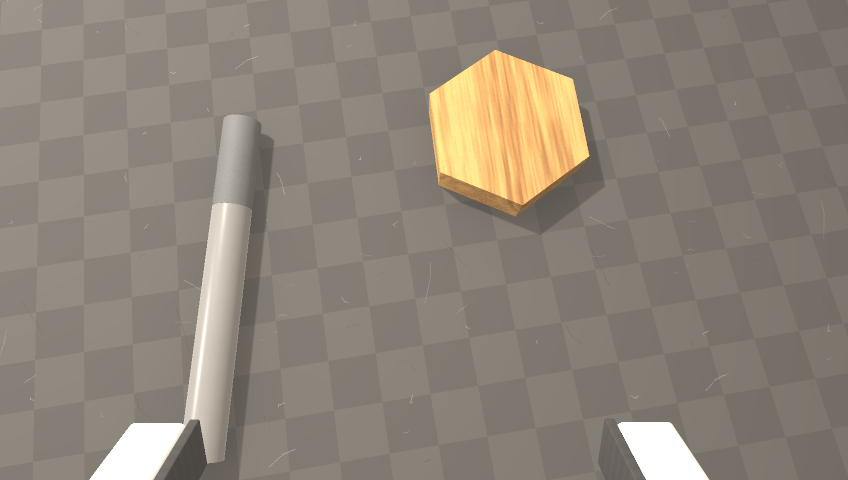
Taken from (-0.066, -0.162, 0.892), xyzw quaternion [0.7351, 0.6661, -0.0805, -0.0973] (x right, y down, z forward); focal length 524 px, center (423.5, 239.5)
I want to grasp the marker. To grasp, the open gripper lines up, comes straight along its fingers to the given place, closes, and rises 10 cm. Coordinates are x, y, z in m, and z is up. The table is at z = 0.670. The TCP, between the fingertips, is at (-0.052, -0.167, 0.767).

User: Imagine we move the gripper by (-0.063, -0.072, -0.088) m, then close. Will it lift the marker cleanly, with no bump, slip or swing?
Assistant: Yes.

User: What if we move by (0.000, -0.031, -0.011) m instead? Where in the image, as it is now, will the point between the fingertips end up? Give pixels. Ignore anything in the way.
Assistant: (275, 449)

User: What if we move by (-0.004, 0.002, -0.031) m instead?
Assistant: (410, 410)
